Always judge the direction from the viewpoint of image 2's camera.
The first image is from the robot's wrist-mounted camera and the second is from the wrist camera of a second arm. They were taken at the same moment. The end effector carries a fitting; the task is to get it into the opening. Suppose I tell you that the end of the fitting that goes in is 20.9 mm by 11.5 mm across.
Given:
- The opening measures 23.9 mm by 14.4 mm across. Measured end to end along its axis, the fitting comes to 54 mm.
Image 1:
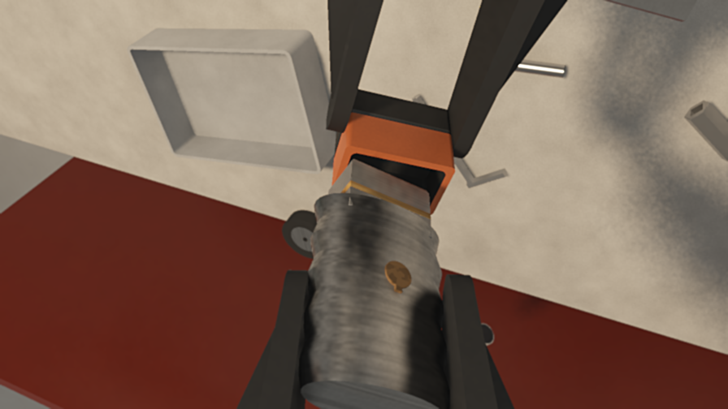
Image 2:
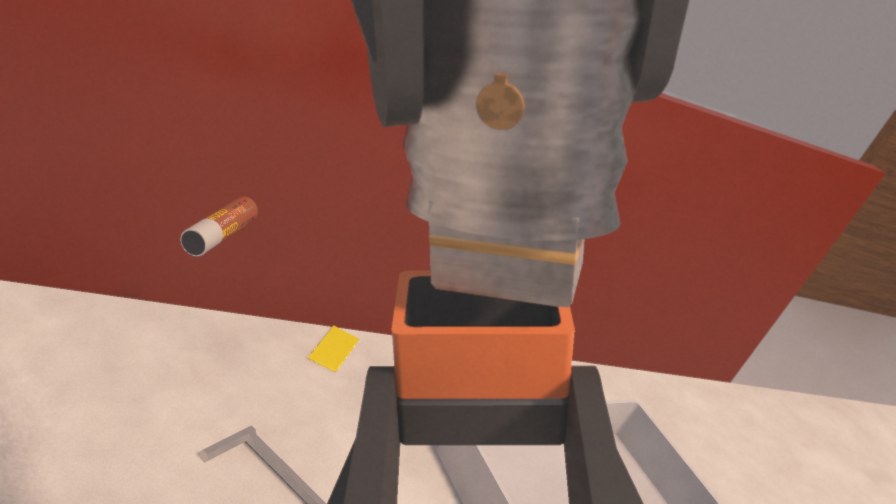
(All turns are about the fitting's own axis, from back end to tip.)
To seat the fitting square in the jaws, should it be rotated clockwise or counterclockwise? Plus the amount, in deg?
counterclockwise, 29°
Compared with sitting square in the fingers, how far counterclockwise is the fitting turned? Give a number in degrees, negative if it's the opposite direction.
-29
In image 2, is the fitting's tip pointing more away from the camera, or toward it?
away
